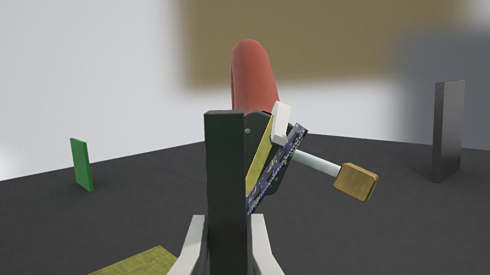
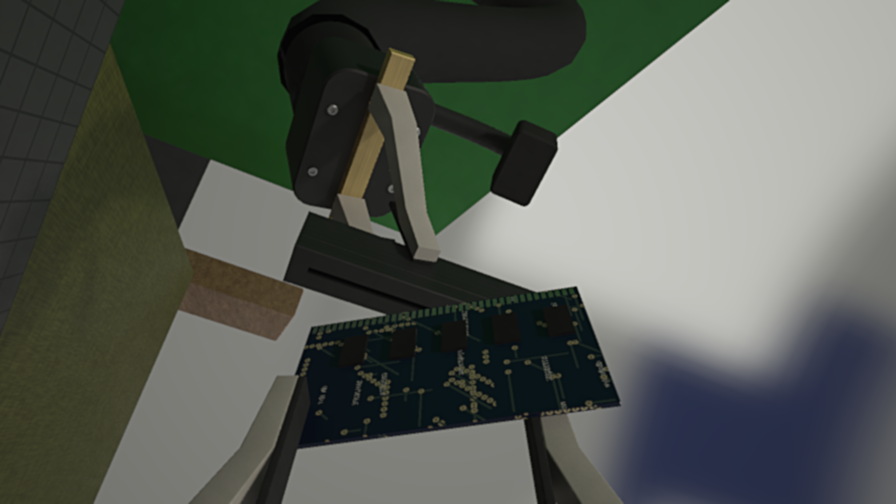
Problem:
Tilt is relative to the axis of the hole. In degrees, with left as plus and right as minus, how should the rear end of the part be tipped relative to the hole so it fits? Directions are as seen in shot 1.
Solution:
+3°

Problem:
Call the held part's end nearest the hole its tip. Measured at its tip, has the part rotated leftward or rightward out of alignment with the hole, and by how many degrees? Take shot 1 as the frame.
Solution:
Leftward, 3°

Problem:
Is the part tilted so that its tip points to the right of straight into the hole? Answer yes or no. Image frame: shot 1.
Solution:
no

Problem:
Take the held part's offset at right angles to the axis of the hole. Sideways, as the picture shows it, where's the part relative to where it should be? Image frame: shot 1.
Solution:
Too far right

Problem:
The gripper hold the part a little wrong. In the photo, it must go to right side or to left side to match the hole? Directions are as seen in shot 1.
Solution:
Left side
